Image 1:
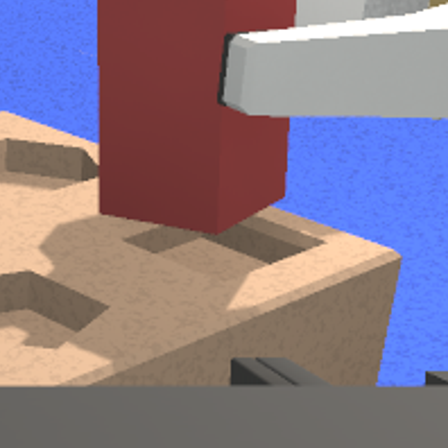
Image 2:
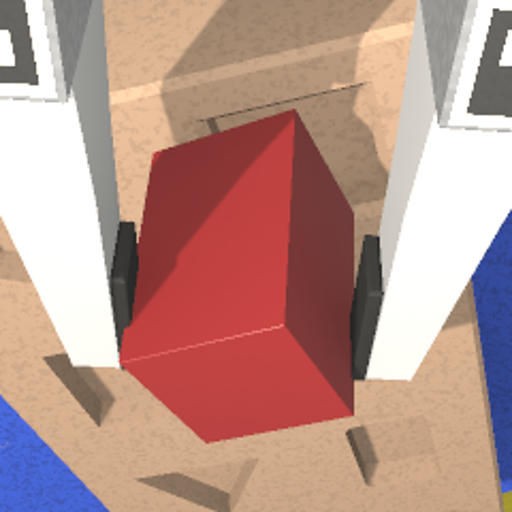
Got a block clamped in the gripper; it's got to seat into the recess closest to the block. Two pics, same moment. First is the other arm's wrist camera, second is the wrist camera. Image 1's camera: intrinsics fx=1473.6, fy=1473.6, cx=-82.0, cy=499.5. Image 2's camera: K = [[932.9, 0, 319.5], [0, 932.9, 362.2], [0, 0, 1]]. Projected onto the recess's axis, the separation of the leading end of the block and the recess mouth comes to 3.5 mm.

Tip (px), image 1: (192, 205)
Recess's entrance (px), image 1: (213, 236)
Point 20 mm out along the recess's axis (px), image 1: (226, 136)
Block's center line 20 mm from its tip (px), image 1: (194, 103)
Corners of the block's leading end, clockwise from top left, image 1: (98, 213), (169, 179), (285, 197), (217, 235)
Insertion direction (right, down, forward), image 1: [-0.02, 0.85, 0.53]
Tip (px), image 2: (257, 183)
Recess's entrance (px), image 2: (302, 169)
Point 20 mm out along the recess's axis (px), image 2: (309, 252)
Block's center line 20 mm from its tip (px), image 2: (250, 272)
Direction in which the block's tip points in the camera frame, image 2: [0.02, -0.84, 0.55]
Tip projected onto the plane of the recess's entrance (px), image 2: (256, 169)
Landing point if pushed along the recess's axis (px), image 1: (190, 222)

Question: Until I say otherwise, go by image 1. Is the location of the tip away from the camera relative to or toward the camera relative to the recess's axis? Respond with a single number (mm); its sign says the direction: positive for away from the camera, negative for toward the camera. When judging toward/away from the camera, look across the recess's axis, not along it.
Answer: +6.7

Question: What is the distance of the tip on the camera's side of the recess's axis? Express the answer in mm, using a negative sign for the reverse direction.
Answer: -6.7

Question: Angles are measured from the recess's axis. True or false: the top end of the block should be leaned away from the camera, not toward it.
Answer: False

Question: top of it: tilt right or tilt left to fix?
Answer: right

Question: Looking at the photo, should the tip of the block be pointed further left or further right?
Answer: It should be pointed further left.

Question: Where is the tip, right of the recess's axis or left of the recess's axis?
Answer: Left

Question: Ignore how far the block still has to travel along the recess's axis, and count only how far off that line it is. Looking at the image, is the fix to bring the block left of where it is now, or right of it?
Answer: The fix is to bring it right.

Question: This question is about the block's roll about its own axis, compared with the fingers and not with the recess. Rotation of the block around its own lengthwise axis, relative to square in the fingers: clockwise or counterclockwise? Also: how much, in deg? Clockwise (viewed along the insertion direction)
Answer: 28° counterclockwise

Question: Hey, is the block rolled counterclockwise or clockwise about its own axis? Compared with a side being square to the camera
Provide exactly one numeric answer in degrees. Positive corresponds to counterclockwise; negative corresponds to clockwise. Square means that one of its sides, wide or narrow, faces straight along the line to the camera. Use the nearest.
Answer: -30

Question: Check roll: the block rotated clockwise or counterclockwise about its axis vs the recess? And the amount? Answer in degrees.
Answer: 10° counterclockwise
